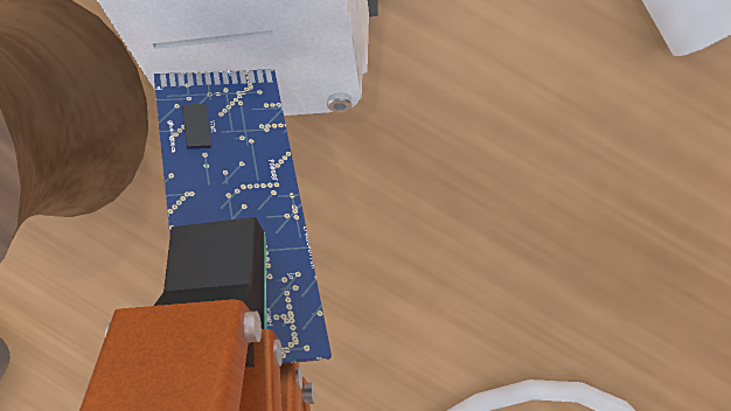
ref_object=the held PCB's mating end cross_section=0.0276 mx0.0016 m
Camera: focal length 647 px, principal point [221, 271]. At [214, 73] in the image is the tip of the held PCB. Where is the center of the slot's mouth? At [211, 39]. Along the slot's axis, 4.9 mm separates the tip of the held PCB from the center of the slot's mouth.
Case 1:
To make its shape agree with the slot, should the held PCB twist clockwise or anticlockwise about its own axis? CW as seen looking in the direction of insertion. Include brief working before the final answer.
Across its leading end, its midline runs from [153, 75] to [273, 70]
Matched to the slot, that would run from [158, 90] to [273, 55]
So it's rolled about 21° clockwise
Answer: Anticlockwise
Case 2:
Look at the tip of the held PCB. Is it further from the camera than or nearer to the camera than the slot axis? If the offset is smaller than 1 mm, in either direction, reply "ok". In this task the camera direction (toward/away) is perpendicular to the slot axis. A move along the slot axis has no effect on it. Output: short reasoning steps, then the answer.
Leading end at [214, 73], slot at [211, 39]
Gap along the axis ≈ 4.9 mm
Pushed straight in, it lands at [216, 54]
Its miss has a component of 14.2 px further from the camera
Scale that way ≈ 2.81 px/mm
Offset = 14.2 / 2.81 = 5.1 mm
Answer: Further
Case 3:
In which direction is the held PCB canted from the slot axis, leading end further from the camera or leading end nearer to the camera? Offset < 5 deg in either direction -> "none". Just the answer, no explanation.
Further
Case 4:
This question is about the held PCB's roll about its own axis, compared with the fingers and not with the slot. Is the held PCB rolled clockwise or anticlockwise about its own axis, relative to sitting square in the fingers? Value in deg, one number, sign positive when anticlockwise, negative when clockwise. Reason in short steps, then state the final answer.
Across its leading end, its midline runs from [153, 75] to [273, 70]
Square in the fingers, that would run from [158, 90] to [273, 55]
So it's rolled about 22° clockwise
Answer: -22
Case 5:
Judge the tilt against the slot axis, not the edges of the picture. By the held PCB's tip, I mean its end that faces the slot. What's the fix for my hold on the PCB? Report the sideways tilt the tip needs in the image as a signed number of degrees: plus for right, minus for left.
12°
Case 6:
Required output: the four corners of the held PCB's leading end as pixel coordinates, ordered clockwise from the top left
[153, 73], [274, 68], [273, 73], [153, 78]
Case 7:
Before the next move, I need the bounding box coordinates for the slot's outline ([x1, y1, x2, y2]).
[152, 29, 274, 49]
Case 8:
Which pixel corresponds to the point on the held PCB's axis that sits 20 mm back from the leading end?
[225, 145]
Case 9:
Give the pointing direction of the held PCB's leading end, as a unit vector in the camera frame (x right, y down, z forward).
[-0.12, -0.90, 0.41]
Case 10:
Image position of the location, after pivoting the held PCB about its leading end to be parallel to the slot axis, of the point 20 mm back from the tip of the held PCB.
[205, 151]
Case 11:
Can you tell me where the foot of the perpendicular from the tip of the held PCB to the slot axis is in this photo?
[209, 58]
